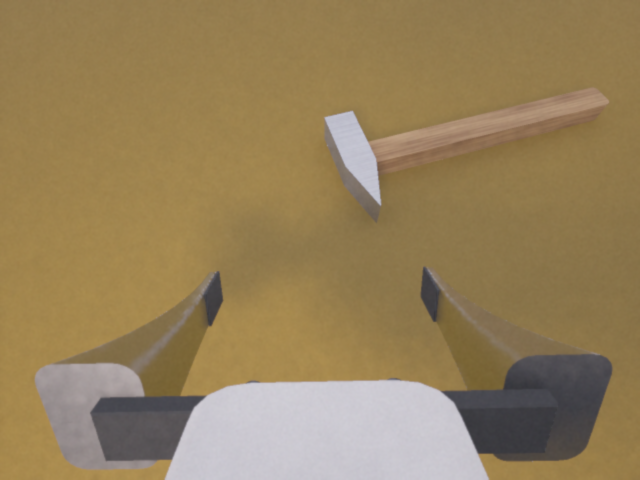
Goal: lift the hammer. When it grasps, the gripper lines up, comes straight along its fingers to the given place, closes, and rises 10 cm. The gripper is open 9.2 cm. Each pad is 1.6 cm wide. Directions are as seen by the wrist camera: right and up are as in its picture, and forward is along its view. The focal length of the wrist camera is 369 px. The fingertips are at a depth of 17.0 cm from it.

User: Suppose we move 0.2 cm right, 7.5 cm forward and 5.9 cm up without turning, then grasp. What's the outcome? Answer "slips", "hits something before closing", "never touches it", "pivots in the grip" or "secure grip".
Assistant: secure grip

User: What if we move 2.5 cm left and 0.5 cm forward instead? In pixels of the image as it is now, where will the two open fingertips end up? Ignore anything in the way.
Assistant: (171, 284) and (366, 280)

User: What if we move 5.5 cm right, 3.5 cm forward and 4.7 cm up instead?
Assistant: (337, 192) and (503, 189)

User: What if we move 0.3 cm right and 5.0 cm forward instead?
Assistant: (249, 275) and (403, 272)

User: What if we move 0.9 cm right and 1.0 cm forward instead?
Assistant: (244, 283) and (433, 279)

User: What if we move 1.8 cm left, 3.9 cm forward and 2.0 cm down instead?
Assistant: (208, 312) and (370, 309)

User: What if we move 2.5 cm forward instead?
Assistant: (234, 279) and (408, 276)

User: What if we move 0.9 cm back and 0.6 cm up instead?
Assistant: (216, 273) and (426, 269)
